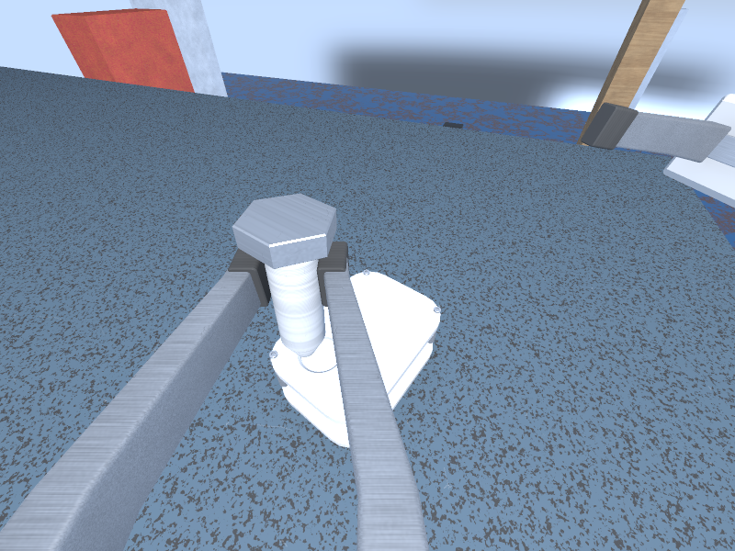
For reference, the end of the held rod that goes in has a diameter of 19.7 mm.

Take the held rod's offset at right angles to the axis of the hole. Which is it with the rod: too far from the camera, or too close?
Too close to the camera, 1.0 mm.
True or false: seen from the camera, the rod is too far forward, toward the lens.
True
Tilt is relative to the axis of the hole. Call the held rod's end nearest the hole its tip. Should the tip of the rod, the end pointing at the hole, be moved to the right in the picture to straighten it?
Yes
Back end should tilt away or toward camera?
toward
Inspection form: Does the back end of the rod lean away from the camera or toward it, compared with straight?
The back end leans 2° away from the camera.
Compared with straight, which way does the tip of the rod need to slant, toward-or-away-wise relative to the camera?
Away from the camera
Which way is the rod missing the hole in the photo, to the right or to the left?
It's missing it to the left.
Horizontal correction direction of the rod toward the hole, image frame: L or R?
R
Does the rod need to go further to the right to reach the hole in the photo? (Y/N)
Y
